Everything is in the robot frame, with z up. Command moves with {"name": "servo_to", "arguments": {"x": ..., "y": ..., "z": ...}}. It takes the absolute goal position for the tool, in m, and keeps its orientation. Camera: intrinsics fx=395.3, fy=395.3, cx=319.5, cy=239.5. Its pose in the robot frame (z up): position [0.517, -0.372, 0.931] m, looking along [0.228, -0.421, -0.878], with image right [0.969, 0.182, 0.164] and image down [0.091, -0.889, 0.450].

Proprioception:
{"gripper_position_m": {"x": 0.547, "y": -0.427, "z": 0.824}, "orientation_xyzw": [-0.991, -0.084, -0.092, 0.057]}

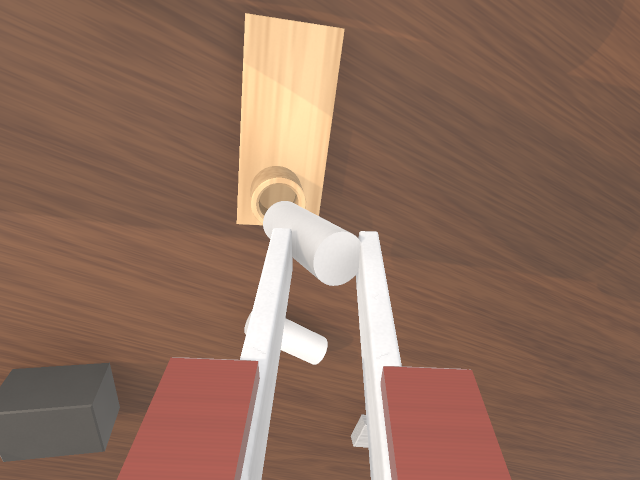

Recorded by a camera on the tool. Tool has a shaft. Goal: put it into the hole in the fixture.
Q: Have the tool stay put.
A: {"name": "servo_to", "arguments": {"x": 0.547, "y": -0.427, "z": 0.824}}

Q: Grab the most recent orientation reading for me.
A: [-0.991, -0.084, -0.092, 0.057]

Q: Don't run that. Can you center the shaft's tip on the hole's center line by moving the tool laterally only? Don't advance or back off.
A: {"name": "servo_to", "arguments": {"x": 0.546, "y": -0.426, "z": 0.824}}
